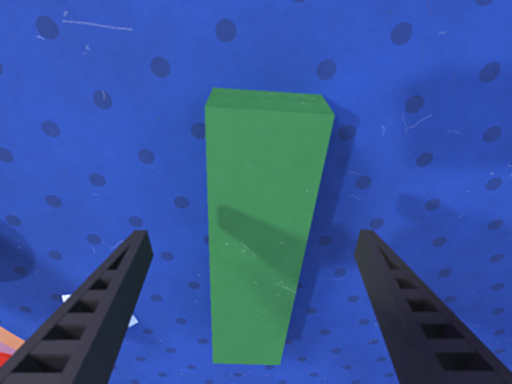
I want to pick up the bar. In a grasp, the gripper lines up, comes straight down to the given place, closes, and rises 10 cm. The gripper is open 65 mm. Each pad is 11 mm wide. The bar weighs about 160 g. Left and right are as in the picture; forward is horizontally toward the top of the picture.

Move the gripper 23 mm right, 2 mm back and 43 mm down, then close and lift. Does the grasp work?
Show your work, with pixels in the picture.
Open fingertips: [233, 176] and [380, 176]
Their height above the table: 10 mm
Way in: a finger hits the bar at [220, 183].
Answer: No.

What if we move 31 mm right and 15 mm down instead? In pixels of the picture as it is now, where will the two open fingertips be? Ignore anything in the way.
[249, 213] and [431, 213]

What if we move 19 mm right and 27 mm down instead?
[218, 194] and [384, 194]

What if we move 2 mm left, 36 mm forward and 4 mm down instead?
[118, 130] and [370, 130]

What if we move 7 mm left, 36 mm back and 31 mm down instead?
[169, 253] and [307, 253]

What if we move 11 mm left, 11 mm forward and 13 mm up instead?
[84, 249] and [337, 249]

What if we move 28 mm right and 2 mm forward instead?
[240, 236] and [449, 236]

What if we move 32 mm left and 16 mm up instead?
[14, 284] and [255, 283]
